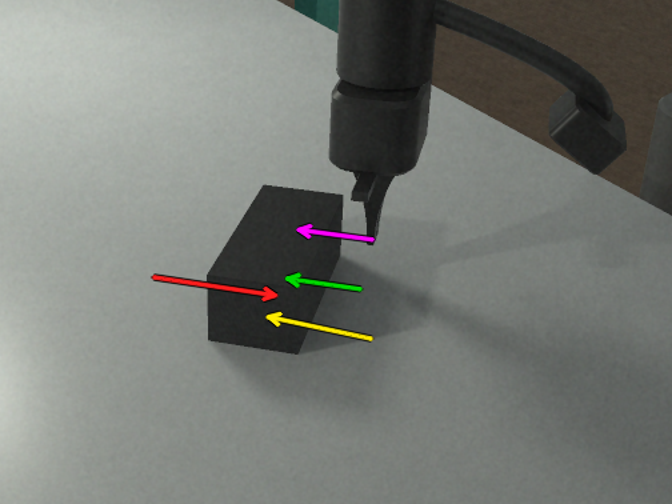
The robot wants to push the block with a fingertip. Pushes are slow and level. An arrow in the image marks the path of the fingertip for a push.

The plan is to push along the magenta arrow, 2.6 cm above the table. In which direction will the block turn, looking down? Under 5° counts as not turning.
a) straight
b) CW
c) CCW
c
